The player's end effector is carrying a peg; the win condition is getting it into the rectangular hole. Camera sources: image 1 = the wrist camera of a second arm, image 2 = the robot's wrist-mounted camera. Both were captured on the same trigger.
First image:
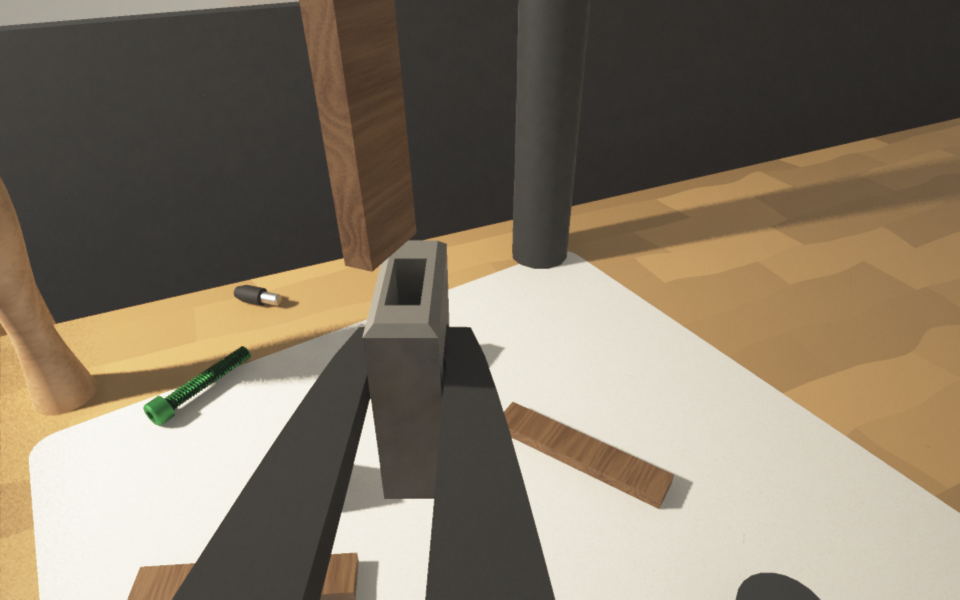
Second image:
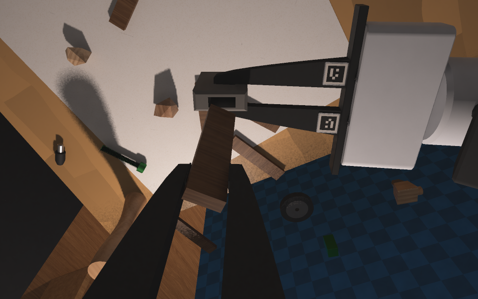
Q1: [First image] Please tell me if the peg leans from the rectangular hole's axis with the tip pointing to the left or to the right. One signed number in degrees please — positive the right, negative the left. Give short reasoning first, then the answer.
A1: Tip at (382, 248)
30 mm back along its center line: (365, 119)
If it were straight, that would be at (369, 120)
The difference has a component of 4.0 px to the left
At about 4.98 px/mm, that's 4.0 / 4.98 = 0.8 mm
Its rear end leans asin(0.8 / 30) = 2° that way, so its tip points to the right
So: +2
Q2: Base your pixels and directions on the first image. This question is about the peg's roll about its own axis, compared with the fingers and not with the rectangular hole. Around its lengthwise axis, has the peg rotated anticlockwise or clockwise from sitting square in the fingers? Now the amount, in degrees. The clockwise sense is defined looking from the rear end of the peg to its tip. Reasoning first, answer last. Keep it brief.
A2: Across its tip, its midline runs from (369, 246) to (395, 251)
Square in the fingers, that would run from (366, 249) to (397, 248)
So it's rolled about 24° clockwise
So: 24 deg clockwise
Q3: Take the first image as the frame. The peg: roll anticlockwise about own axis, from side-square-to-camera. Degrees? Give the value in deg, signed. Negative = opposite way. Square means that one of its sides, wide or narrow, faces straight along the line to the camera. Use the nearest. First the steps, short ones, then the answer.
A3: Across its tip, its midline runs from (369, 246) to (395, 251)
Square to the camera, that would run from (366, 250) to (397, 246)
So it's rolled about 35° clockwise
So: -35
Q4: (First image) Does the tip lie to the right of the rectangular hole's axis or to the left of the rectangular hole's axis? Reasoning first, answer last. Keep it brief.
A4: Tip at (382, 248), rectangular hole at (406, 280)
Gap along the axis ≈ 8.9 mm
Pushed straight in, it lands at (385, 281)
Its miss has a component of 21.1 px to the left
Scale that way ≈ 4.23 px/mm
Offset = 21.1 / 4.23 = 5.0 mm
So: Left
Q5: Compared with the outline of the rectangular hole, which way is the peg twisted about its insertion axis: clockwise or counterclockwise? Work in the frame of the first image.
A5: It's twisted clockwise.
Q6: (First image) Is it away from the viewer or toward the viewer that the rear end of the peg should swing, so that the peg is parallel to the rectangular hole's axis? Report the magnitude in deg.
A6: 1 deg toward
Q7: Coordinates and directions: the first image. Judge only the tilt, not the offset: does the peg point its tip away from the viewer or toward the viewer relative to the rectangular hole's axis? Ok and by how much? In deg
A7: 1 deg toward
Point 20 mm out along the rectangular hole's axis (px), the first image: (400, 204)
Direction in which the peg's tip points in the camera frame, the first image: [0.03, 0.83, 0.55]
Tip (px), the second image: (221, 113)
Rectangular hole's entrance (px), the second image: (221, 102)
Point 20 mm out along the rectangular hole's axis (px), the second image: (220, 112)
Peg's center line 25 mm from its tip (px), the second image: (218, 128)
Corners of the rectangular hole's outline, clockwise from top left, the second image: (207, 97), (235, 97), (235, 107), (208, 107)
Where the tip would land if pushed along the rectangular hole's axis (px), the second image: (222, 108)
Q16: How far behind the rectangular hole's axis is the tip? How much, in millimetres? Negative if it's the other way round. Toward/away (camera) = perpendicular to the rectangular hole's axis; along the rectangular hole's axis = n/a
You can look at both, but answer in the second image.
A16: +4.9
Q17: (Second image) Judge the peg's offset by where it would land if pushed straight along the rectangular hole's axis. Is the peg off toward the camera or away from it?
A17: away
